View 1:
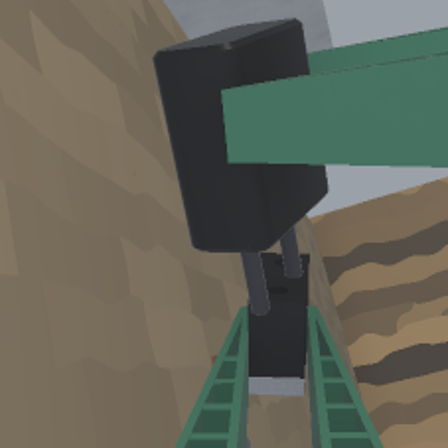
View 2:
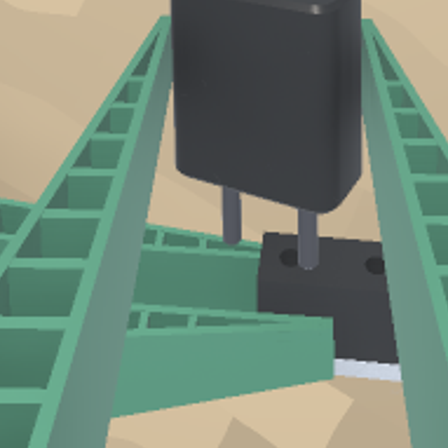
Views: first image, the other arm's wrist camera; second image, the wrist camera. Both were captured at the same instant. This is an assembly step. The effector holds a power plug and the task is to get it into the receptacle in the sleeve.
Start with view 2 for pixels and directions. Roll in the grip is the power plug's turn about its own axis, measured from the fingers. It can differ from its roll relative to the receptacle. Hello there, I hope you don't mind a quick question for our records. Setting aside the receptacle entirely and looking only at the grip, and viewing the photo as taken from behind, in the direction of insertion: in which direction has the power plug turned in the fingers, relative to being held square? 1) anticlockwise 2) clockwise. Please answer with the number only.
2
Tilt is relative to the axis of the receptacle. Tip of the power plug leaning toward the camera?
Yes
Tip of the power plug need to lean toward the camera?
No
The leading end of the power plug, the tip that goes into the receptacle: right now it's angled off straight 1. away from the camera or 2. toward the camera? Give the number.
2
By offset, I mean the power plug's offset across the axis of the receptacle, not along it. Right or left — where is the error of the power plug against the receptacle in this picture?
Left
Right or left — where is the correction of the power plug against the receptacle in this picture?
Right
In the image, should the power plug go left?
No
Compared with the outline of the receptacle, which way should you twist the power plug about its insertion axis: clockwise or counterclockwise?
Twist it counterclockwise.
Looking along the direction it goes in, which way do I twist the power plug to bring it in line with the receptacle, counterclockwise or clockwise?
Twist it 21° counterclockwise.
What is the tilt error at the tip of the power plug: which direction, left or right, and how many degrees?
Right, 2°
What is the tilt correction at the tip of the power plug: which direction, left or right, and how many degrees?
Left, 2°
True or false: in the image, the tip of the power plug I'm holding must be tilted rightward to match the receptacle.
False
